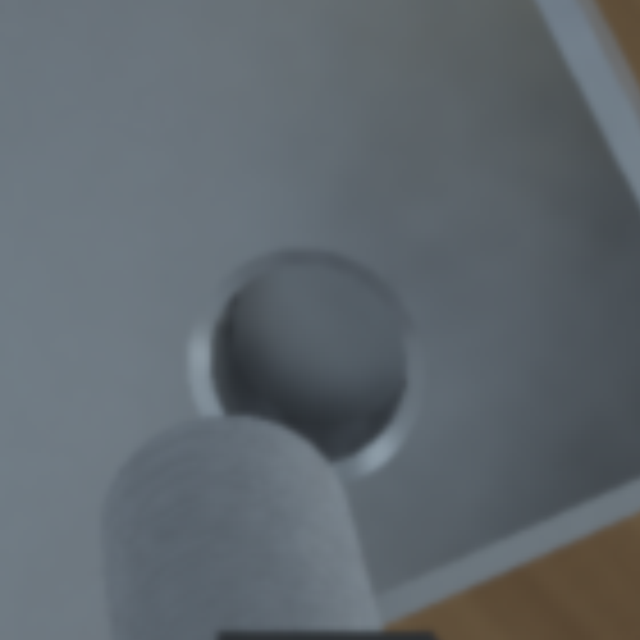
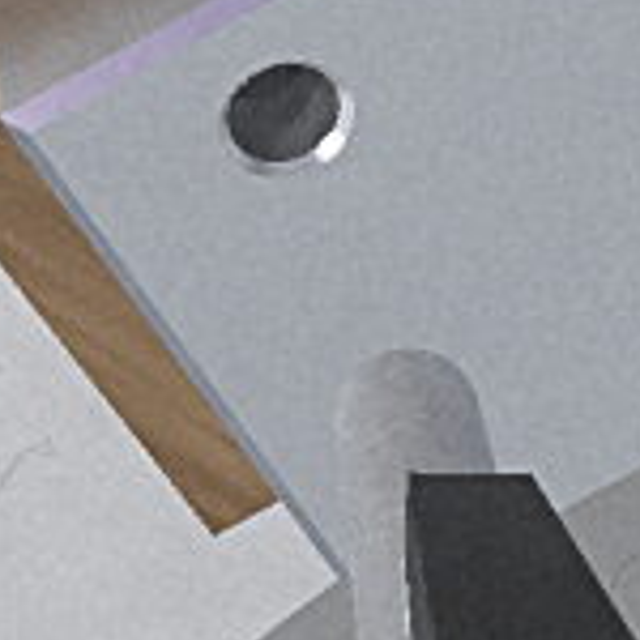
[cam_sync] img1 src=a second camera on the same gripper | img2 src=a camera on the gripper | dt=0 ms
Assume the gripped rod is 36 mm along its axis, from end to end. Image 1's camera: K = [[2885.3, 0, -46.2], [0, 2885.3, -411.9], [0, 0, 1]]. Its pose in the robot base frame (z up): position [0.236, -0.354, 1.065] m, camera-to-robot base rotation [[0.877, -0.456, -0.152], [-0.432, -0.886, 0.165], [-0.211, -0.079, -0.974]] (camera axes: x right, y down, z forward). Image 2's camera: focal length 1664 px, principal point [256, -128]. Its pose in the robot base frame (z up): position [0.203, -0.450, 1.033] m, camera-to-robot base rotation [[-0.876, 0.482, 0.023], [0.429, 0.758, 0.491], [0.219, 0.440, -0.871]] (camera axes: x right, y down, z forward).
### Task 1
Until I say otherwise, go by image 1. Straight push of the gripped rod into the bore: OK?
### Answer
No. Tilt the gripped rod's back end 12° left and 16° up in the image, pivoting on its tip. Then slide it straight in.
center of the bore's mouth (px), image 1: [305, 367]
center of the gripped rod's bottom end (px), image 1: [224, 531]
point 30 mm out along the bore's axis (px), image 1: [228, 522]
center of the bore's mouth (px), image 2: [286, 120]
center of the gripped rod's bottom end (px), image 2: [407, 415]
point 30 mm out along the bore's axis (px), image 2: [401, 397]
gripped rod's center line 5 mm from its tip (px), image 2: [415, 459]
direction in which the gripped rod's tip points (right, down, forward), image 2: [0.00, -0.19, 0.98]
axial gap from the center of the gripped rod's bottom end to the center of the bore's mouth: 31.5 mm
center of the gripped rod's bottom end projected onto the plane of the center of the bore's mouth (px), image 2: [286, 120]
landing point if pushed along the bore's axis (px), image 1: [306, 366]
